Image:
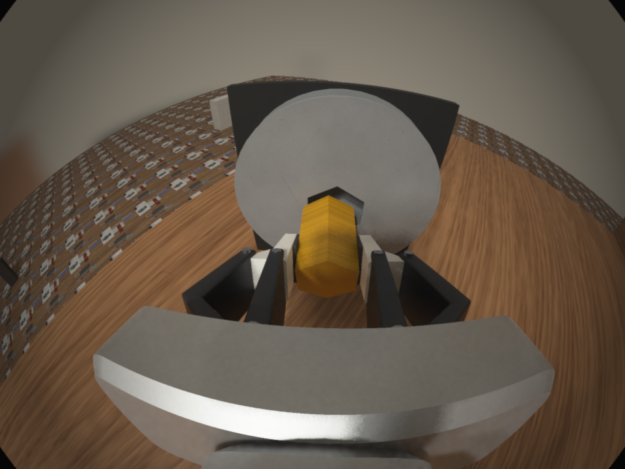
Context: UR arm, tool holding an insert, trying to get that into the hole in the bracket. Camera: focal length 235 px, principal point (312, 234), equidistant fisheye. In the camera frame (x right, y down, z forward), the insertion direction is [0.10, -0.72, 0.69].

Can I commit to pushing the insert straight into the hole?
Not yet. Tilt the insert's rear end 2° to the left, pivoting on its leading end. Roll it 3° clockwise, as seen from its rear end. Shift the insert 4.3 mm to the right and 4.2 mm toward the viewer. Then guide it straight in.
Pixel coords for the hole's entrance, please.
(334, 212)
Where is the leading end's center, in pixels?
(328, 217)
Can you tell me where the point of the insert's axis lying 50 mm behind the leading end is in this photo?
(326, 280)
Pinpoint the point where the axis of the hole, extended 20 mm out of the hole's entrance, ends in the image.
(333, 233)
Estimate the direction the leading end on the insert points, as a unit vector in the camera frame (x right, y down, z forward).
[0.06, -0.73, 0.68]
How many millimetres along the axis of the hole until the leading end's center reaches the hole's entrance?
1.0 mm
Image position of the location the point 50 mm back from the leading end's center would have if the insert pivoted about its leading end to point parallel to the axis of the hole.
(323, 279)
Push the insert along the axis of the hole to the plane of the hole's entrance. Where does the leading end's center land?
(328, 216)
